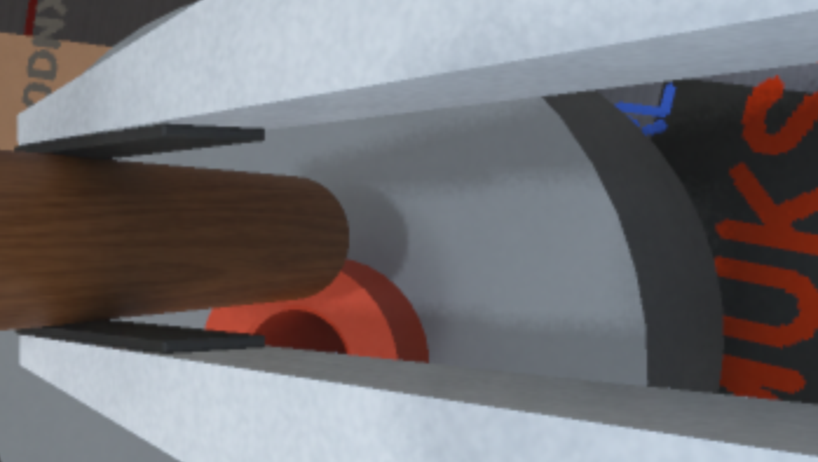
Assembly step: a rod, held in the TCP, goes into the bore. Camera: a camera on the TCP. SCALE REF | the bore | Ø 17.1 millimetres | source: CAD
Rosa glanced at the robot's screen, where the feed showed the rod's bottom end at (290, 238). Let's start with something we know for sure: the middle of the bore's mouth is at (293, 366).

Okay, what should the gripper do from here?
Shift the rod 18.3 mm toward the bottom of the picture and 9.5 mm to the far side. Then push it straight in.
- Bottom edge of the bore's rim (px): (300, 422)
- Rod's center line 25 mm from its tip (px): (201, 238)
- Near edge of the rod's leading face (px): (349, 229)
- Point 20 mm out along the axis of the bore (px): (229, 378)
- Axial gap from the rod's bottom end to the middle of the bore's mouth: 15.9 mm
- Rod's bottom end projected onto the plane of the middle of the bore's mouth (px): (338, 237)
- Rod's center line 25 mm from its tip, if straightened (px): (198, 238)
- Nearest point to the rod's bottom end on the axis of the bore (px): (243, 376)
